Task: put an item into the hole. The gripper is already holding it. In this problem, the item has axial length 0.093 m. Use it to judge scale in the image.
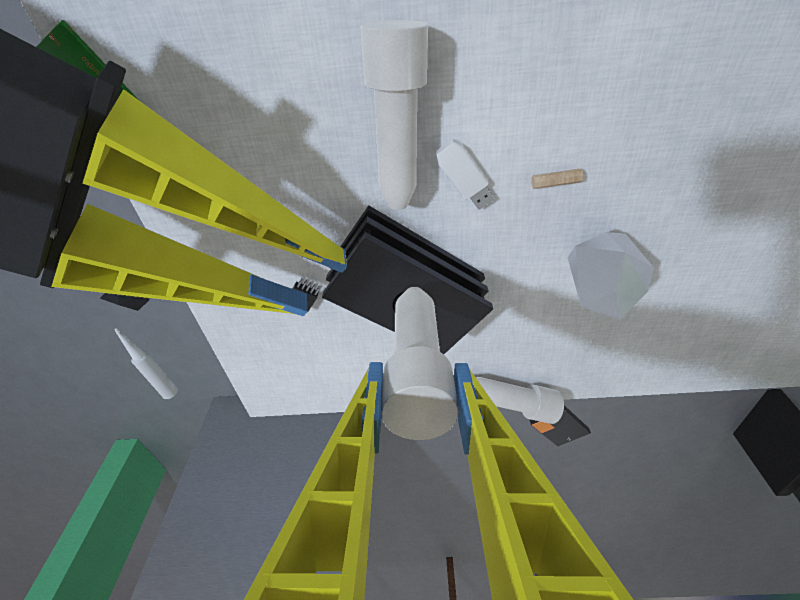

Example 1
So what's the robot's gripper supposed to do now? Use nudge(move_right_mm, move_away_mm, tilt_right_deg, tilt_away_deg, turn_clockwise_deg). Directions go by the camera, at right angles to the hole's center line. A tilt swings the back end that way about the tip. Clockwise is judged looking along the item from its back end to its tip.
nudge(-2.2, 21.3, 0, 8, 0)
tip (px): [414, 295]
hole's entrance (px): [411, 305]
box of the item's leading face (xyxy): [404, 286, 423, 303]
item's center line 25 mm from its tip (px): [415, 319]
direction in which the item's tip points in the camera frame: [0.00, -0.54, 0.84]
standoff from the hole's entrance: 15.5 mm
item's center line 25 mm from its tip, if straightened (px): [415, 324]
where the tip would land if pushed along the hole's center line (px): [413, 279]
